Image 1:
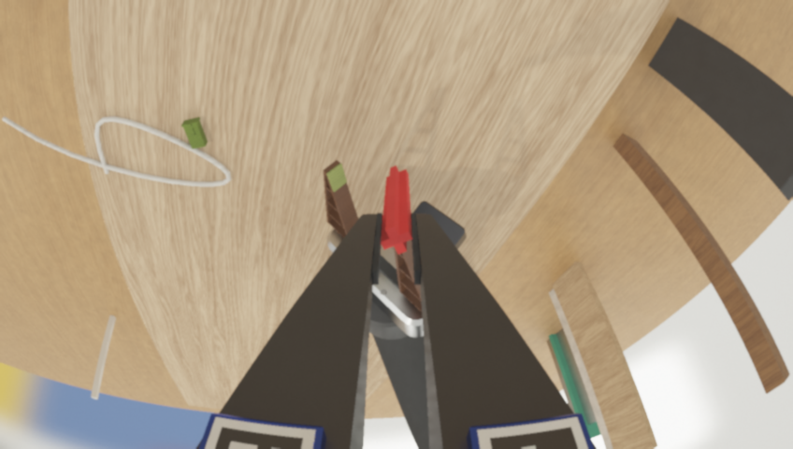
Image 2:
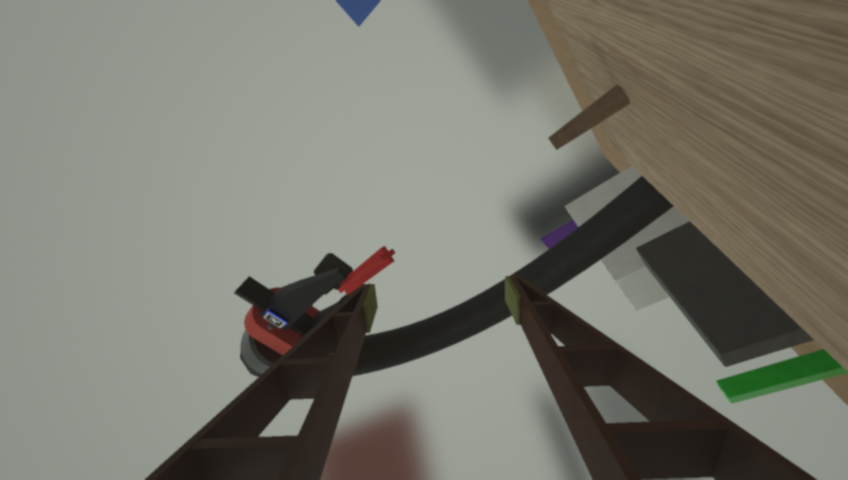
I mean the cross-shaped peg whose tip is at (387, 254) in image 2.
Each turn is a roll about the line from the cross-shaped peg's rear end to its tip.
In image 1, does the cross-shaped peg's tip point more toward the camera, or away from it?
away
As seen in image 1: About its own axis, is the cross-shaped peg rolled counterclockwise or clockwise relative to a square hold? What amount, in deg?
24 degrees counterclockwise
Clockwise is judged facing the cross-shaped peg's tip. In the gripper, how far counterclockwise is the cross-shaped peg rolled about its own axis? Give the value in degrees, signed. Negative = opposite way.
-24
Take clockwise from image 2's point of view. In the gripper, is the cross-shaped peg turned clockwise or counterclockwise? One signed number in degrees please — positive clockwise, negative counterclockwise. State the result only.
24
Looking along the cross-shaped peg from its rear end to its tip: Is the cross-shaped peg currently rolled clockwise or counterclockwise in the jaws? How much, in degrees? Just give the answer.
24 degrees counterclockwise
